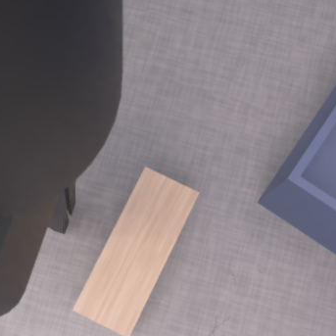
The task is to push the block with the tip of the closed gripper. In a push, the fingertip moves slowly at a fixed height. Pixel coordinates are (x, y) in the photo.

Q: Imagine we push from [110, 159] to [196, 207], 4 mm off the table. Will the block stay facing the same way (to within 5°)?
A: No
